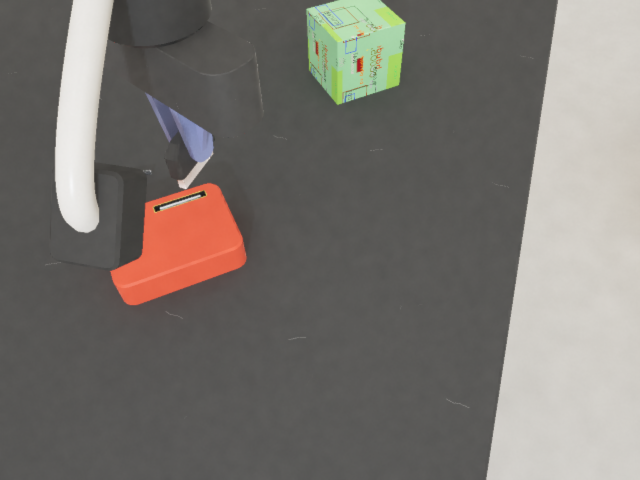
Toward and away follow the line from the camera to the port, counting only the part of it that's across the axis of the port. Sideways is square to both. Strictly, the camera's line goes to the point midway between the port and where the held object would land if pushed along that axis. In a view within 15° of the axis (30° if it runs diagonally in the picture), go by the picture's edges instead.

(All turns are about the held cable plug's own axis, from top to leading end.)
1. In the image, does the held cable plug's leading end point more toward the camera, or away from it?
away
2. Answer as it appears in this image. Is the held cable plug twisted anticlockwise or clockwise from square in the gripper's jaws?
anticlockwise
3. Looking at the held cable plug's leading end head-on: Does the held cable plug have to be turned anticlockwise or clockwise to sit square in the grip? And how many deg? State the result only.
18.8° anticlockwise
